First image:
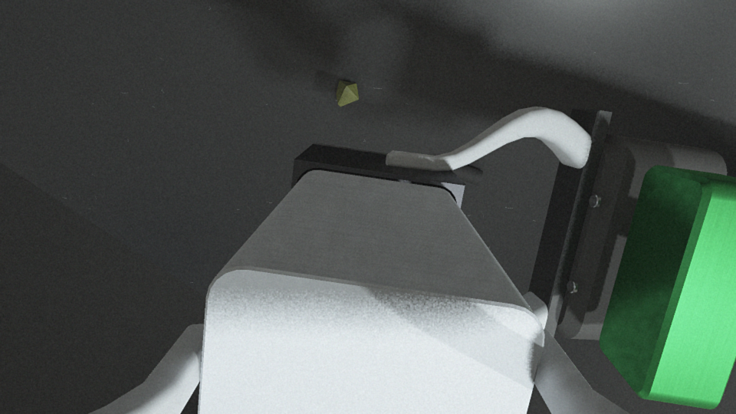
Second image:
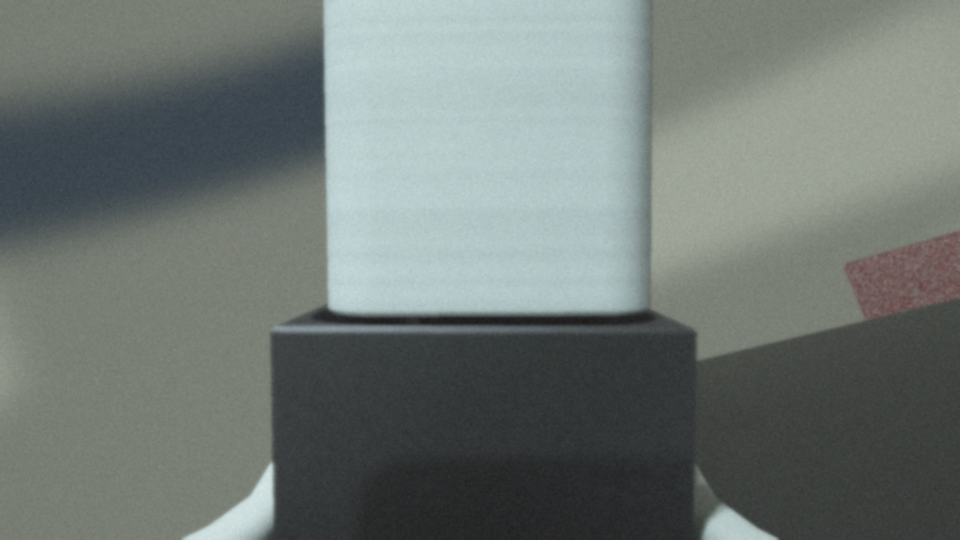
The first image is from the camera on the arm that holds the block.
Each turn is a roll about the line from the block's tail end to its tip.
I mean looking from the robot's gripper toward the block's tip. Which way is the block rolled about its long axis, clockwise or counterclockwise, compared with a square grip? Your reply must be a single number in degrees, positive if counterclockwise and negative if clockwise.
-8
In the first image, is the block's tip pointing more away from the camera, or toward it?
away
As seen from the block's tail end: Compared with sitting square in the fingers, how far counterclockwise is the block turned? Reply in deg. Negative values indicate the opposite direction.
-8
